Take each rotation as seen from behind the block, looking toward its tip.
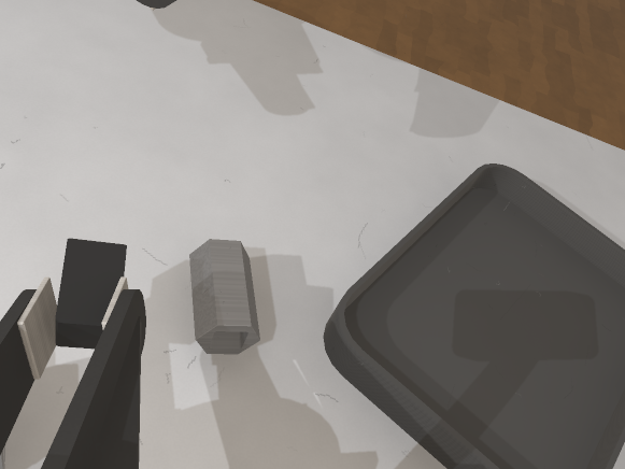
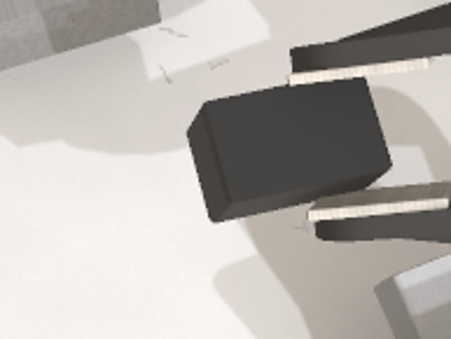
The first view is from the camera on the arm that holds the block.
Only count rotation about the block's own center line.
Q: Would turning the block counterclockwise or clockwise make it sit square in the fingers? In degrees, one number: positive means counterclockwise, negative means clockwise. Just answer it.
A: 17
